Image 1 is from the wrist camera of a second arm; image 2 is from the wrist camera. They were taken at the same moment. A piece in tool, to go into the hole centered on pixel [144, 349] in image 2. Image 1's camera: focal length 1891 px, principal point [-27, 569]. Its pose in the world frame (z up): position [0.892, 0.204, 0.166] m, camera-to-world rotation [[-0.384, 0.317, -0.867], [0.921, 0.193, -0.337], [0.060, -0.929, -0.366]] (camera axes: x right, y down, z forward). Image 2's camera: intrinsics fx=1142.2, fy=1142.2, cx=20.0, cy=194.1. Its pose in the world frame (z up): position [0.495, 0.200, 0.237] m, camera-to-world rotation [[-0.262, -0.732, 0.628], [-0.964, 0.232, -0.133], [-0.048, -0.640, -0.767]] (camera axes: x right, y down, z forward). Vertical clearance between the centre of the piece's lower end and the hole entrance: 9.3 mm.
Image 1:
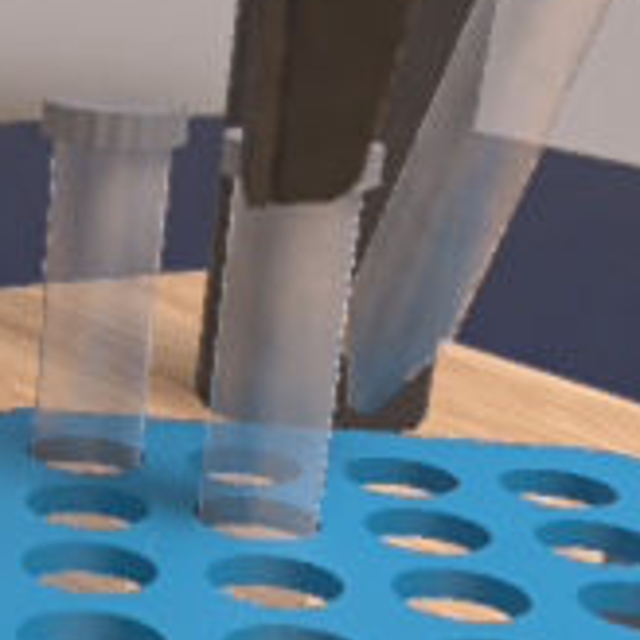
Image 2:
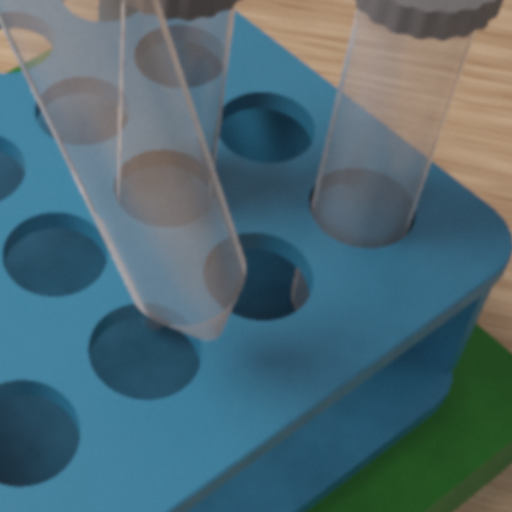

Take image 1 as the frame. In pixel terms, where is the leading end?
[359, 406]

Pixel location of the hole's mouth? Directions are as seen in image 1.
[399, 475]

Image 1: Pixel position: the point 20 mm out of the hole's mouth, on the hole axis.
[417, 358]

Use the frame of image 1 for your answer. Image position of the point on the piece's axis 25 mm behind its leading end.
[420, 271]

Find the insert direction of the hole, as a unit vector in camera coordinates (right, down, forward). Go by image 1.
[-0.06, 0.93, 0.37]

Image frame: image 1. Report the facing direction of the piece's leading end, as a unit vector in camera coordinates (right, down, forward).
[-0.29, 0.82, 0.50]

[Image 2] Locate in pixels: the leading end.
[208, 328]

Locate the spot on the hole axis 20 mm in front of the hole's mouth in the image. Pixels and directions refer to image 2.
[149, 281]

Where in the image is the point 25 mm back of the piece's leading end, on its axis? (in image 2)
[173, 241]

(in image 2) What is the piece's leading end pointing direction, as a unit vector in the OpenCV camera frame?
[0.33, 0.60, 0.73]

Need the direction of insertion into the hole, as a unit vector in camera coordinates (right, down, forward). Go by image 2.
[0.05, 0.64, 0.77]

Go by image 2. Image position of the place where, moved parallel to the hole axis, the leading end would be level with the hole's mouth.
[204, 359]

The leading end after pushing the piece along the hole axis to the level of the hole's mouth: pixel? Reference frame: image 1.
[351, 459]

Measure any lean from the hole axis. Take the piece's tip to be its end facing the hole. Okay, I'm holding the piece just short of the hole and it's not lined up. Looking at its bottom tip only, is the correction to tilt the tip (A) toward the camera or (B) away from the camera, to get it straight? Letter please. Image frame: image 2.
A

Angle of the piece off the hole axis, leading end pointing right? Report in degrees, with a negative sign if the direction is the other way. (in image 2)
16.0

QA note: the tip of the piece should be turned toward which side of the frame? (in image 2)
Left

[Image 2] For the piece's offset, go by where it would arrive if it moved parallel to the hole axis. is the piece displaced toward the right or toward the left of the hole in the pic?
toward the right

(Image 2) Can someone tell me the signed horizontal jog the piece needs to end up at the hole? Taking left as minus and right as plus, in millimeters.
-10 mm

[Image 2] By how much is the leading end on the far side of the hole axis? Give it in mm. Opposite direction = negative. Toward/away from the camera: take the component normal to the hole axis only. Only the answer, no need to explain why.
0

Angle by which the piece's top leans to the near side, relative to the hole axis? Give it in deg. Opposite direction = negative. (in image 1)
6.2

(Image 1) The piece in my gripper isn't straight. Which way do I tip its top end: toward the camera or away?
Away from the camera.
